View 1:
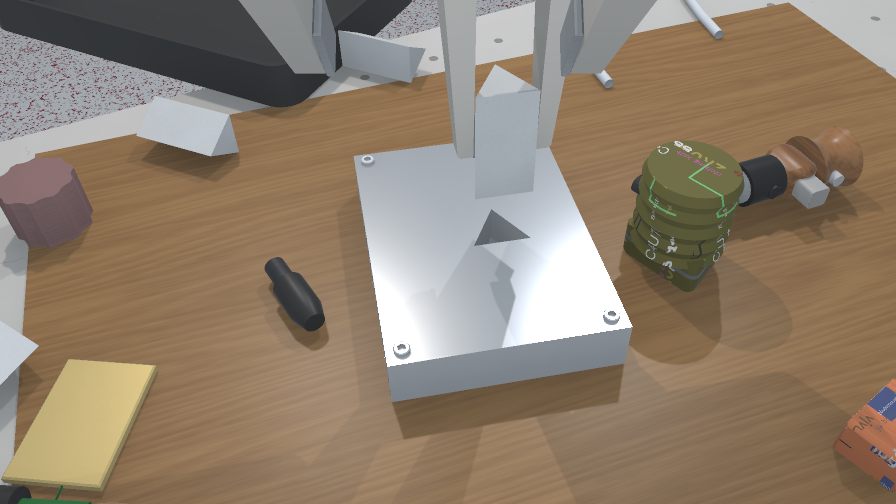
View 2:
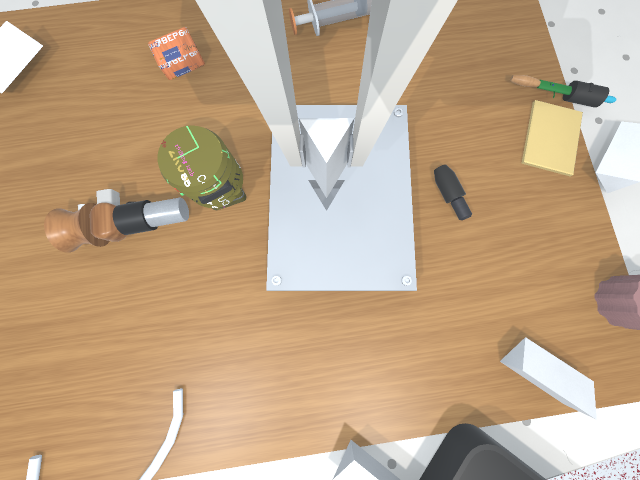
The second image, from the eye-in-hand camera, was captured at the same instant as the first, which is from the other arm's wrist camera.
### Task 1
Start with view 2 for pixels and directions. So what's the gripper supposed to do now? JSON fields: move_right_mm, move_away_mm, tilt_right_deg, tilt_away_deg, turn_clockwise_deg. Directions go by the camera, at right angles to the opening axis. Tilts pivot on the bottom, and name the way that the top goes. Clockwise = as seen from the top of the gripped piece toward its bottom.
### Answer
{"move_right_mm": 0.0, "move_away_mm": 0.0, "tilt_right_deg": 0, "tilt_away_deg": 0, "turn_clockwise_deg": 0}

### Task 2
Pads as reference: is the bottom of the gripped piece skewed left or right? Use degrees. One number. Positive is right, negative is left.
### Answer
0
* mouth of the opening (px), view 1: (498, 230)
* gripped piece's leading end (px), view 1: (500, 184)
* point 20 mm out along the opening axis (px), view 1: (500, 190)
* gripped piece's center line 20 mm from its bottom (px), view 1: (501, 139)
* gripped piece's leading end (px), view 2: (326, 175)
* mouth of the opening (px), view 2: (326, 190)
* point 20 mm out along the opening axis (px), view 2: (326, 177)
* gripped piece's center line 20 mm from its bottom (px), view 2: (326, 158)
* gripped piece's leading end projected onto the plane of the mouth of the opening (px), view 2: (326, 190)
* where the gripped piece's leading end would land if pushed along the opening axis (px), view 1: (498, 230)
